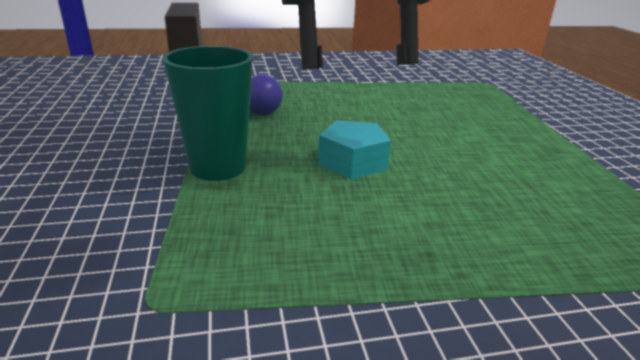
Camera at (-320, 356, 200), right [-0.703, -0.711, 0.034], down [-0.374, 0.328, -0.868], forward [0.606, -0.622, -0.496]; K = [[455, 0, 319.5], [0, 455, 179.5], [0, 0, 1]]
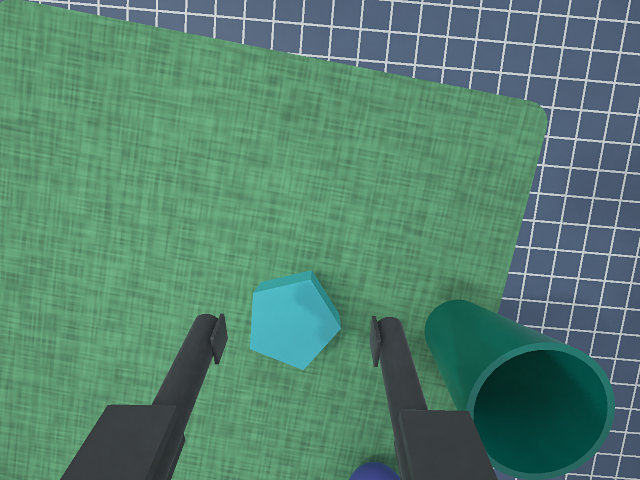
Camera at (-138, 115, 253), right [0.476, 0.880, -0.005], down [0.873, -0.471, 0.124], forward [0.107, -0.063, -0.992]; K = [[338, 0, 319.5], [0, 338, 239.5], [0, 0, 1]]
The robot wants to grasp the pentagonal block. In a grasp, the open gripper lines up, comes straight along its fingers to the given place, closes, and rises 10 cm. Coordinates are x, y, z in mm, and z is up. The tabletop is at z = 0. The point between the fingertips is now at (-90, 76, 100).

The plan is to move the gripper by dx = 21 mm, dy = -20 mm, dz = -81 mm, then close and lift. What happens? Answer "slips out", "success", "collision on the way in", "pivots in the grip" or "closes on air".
success

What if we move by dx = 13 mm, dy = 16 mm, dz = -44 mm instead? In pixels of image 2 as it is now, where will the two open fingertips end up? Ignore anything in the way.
(280, 305) and (393, 306)

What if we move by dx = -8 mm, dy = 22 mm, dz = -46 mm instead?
(273, 269) and (386, 271)

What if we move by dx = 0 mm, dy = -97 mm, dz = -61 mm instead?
(127, 357) and (229, 358)

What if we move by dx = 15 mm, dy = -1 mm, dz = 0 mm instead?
(240, 353) and (383, 355)
